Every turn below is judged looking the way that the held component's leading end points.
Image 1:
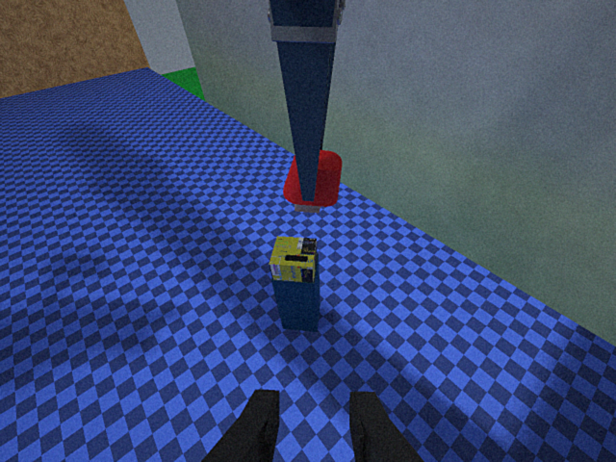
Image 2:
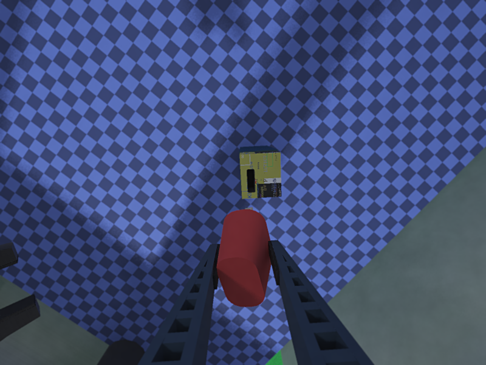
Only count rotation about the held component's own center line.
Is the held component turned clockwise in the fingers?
no
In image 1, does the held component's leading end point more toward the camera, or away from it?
away
